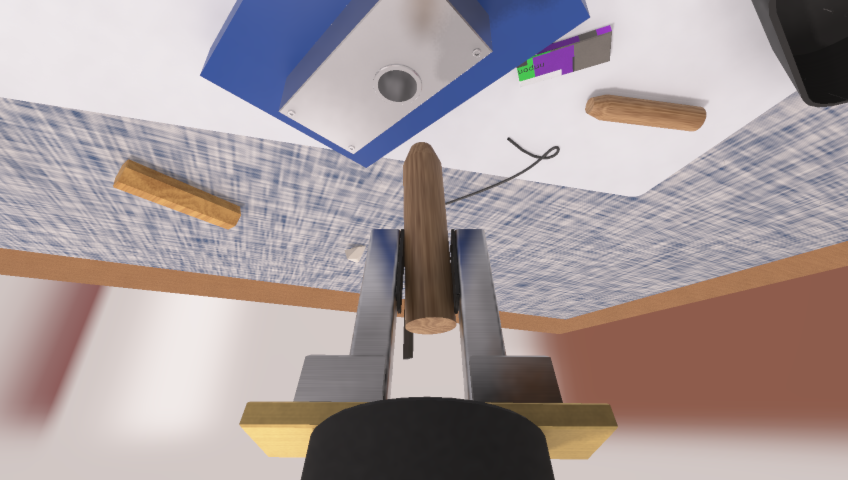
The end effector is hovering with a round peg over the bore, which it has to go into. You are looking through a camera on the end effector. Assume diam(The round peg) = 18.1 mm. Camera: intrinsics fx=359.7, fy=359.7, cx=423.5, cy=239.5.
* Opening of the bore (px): (397, 86)
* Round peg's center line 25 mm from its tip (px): (423, 190)
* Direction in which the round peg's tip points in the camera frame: [-0.04, -0.84, 0.53]
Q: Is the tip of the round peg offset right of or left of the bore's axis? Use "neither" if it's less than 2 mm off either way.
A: Right
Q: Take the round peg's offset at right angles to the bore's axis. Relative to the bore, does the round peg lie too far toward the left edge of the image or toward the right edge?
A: It lies too far toward the right edge.
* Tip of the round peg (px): (421, 150)
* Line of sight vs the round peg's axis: 44 degrees
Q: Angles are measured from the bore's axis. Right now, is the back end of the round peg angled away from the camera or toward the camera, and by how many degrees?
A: Toward the camera, 7 degrees
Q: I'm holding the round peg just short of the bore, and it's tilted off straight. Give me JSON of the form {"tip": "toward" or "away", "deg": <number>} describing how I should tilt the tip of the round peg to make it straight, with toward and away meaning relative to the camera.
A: {"tip": "toward", "deg": 7}
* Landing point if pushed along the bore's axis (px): (422, 86)
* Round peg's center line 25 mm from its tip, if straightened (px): (421, 194)
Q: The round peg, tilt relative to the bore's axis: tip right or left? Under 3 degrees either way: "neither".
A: neither
